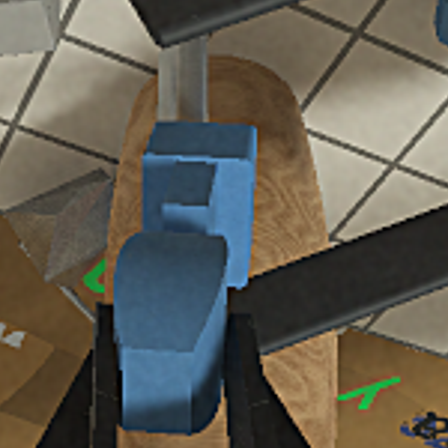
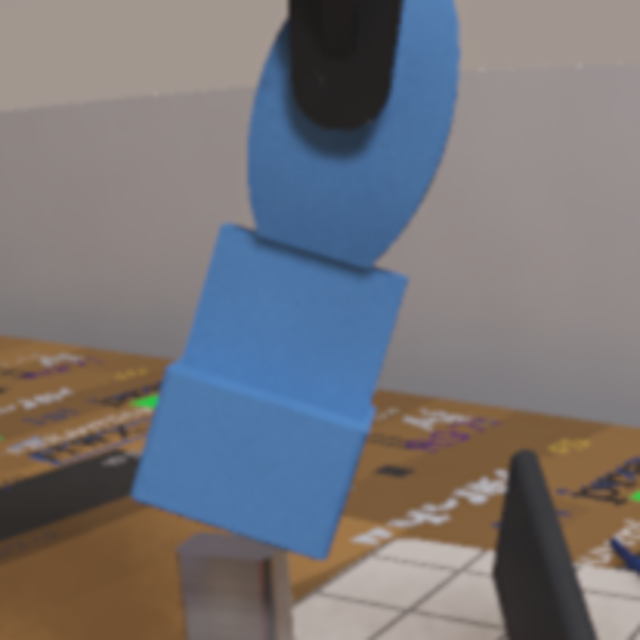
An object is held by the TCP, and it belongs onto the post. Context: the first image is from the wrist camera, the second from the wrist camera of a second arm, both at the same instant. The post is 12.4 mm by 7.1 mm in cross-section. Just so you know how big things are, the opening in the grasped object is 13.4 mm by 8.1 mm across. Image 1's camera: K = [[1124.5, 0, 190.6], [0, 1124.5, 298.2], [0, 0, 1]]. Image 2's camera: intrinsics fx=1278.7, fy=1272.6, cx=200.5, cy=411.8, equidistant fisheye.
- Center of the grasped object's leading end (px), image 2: (238, 512)

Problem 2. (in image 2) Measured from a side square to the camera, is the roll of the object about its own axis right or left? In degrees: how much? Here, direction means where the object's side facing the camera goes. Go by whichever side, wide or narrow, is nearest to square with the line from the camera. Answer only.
Left, 5°
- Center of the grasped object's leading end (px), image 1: (204, 184)
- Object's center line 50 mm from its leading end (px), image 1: (168, 340)

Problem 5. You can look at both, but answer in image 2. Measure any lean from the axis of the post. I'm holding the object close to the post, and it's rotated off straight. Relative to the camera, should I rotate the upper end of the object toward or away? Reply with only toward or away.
toward

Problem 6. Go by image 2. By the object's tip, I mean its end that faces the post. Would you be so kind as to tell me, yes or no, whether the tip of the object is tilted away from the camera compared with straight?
No
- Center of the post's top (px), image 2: (231, 545)
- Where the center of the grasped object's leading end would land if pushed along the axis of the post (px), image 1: (204, 162)
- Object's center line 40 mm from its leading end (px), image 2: (340, 169)

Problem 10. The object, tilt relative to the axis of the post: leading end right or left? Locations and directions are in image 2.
Left

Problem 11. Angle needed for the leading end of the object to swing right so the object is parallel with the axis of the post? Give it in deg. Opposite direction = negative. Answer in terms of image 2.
21

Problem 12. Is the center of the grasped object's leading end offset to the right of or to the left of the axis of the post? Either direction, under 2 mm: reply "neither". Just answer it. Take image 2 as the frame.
neither

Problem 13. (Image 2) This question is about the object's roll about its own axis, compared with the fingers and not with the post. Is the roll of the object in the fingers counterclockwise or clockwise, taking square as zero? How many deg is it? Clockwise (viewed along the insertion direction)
Counterclockwise, 7°
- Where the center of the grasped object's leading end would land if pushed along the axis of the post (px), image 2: (242, 557)
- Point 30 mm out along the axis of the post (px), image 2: (207, 294)

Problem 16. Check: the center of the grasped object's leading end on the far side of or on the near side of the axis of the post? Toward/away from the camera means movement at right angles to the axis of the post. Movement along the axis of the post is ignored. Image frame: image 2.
Near side

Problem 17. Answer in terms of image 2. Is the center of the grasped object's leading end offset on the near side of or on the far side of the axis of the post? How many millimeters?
Near side, 4.2 mm

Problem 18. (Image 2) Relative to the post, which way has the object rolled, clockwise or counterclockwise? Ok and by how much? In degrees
Counterclockwise, 15°
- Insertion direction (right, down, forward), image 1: [0.00, -0.77, 0.64]
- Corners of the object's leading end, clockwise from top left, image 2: (127, 499), (161, 466), (339, 523), (325, 563)
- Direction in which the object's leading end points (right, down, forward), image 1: [0.10, -0.49, 0.86]
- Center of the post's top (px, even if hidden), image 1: (181, 170)
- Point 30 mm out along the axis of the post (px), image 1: (180, 304)
